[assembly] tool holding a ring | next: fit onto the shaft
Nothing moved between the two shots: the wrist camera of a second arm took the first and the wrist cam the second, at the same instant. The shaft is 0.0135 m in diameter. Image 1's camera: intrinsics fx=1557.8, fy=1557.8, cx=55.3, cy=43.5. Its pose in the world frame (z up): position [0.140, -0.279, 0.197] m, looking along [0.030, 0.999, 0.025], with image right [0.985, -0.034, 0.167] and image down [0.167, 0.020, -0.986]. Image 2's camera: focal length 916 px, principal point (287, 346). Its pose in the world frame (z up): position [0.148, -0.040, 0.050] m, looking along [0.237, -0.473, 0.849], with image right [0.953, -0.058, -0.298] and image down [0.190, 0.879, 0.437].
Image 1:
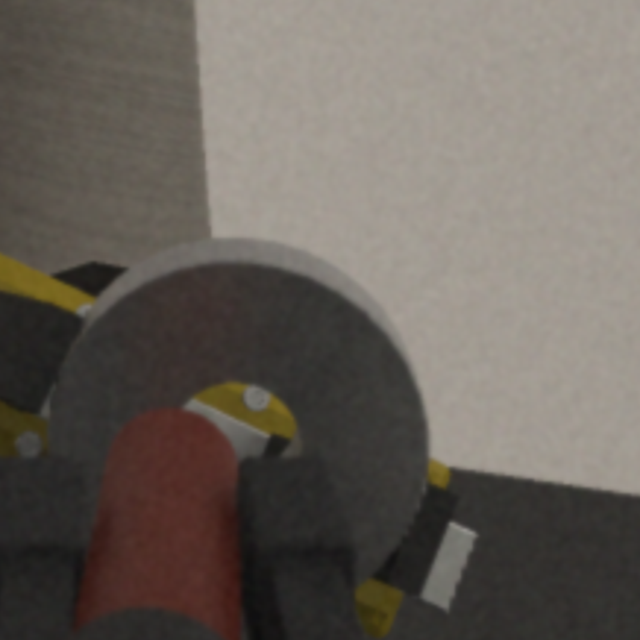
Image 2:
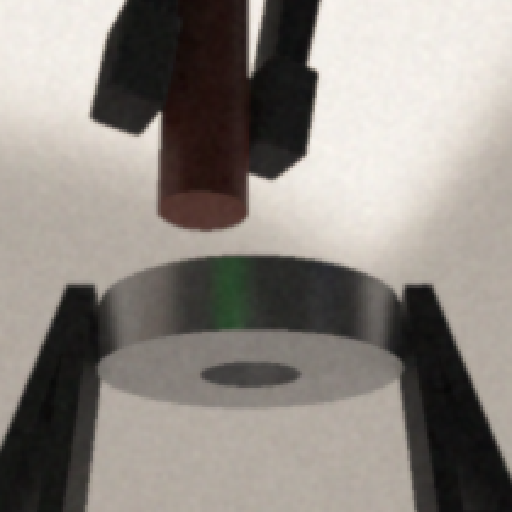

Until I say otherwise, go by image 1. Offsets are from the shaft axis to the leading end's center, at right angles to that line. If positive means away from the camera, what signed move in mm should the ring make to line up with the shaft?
-2.7 mm

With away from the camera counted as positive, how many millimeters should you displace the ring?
-2.7 mm
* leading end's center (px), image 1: (235, 444)
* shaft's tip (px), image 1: (172, 471)
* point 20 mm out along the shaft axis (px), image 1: (178, 402)
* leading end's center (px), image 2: (250, 309)
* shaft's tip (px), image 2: (202, 212)
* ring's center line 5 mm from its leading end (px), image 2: (250, 343)
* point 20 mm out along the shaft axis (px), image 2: (200, 341)
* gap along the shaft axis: 15.1 mm
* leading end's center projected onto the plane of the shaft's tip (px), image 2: (251, 212)
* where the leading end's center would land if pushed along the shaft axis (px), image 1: (236, 501)
